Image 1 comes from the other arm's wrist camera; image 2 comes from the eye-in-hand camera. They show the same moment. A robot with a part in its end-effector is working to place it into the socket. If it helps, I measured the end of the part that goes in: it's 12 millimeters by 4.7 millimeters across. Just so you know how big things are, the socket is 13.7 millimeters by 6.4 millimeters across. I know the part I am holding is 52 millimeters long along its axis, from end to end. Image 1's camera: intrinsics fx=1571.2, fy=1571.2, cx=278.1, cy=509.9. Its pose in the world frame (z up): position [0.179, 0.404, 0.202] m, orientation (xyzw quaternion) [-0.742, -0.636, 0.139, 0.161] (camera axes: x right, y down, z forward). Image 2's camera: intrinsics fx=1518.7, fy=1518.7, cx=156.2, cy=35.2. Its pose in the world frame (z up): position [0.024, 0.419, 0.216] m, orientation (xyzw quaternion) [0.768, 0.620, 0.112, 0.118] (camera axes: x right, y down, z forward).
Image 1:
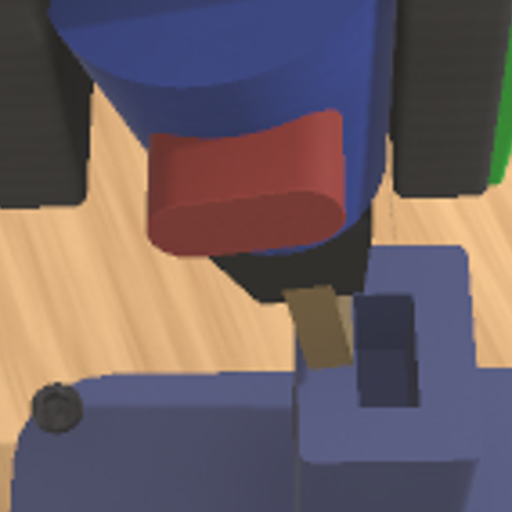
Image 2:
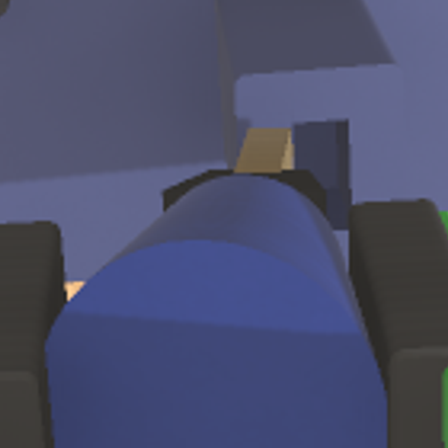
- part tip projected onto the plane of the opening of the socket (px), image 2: [270, 166]

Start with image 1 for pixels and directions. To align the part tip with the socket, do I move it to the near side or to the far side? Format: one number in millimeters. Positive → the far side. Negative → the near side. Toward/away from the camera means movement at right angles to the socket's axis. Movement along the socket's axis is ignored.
-1.2

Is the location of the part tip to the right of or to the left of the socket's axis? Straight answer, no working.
left

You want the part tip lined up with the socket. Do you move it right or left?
right
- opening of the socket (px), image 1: [386, 350]
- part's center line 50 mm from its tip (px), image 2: [212, 404]

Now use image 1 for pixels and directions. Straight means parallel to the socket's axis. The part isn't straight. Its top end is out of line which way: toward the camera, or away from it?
away
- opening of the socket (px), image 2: [322, 177]
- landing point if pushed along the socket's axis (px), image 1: [329, 335]
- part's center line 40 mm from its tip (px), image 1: [250, 46]

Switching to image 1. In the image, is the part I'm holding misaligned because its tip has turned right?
Yes

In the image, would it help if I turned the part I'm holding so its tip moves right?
No
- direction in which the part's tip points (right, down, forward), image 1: [0.19, 0.45, 0.87]
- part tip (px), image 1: [330, 321]
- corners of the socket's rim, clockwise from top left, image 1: [353, 295], [413, 294], [420, 407], [358, 408]
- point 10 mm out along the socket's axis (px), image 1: [392, 298]
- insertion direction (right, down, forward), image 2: [-0.03, -0.32, 0.95]
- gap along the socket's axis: 2.9 mm
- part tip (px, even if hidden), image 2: [272, 176]
